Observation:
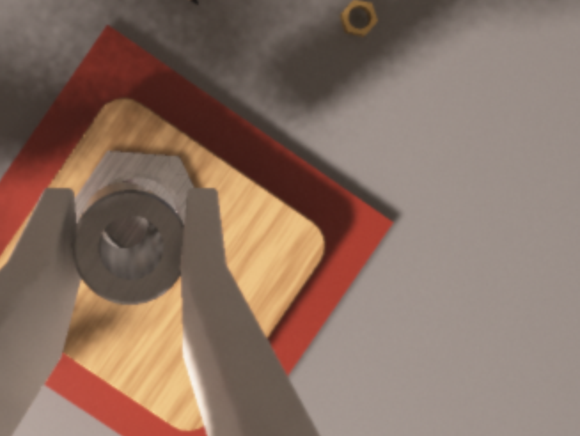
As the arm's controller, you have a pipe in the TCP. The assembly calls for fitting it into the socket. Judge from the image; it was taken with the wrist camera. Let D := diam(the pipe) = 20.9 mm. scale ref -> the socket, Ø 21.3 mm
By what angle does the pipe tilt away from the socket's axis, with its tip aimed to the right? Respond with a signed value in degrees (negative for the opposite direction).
-5

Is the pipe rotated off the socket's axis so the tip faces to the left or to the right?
left

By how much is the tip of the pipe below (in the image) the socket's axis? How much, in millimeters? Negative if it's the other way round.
0

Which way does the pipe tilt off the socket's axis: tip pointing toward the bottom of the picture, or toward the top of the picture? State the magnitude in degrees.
0°
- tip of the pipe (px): [124, 224]
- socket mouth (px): [138, 215]
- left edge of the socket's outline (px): [100, 215]
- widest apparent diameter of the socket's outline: 75 px
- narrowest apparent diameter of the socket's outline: 74 px
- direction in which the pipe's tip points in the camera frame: [-0.13, -0.04, 0.99]
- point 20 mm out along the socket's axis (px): [135, 219]
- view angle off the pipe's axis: 4°
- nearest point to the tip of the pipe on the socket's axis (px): [131, 224]
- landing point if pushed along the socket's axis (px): [132, 216]
